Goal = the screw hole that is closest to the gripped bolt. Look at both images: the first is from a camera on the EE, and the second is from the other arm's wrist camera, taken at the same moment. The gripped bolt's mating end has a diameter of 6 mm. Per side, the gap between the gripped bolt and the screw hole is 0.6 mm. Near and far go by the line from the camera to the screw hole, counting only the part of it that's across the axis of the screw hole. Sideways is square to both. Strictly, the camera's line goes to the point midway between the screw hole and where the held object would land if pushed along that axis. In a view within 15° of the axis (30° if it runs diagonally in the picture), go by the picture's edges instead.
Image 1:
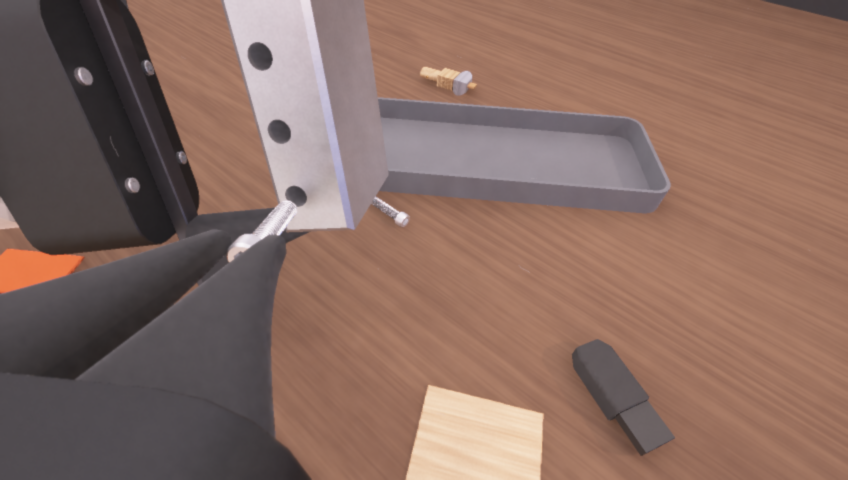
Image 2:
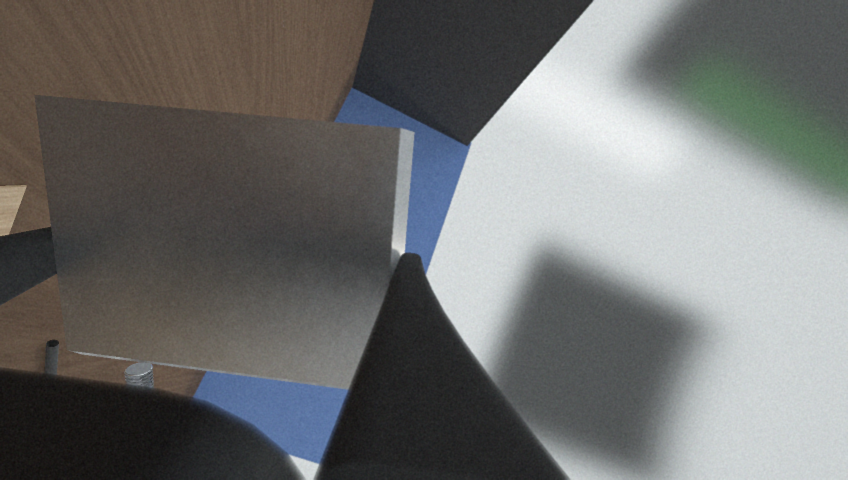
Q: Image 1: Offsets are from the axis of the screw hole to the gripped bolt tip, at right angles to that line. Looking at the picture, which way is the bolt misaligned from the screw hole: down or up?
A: Down
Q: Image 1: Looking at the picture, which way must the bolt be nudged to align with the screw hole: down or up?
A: Up
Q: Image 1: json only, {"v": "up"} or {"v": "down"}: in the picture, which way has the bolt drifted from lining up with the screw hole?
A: {"v": "down"}
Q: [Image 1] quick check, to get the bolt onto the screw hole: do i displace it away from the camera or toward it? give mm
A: toward the camera, 2 mm
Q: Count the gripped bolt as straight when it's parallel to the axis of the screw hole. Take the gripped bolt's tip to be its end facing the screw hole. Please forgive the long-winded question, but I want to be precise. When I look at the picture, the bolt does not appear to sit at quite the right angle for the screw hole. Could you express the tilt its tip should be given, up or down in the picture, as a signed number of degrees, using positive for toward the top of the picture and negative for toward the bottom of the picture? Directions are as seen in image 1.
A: -3°
